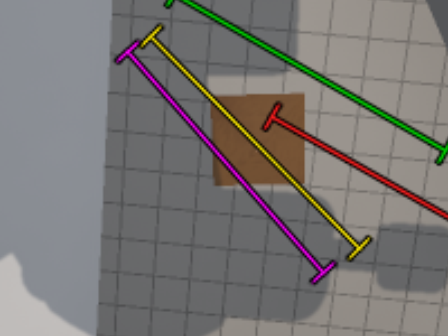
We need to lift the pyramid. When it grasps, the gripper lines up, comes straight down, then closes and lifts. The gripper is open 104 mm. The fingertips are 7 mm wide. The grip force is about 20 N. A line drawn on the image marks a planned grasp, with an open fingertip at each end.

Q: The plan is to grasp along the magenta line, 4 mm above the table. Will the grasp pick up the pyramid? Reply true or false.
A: false
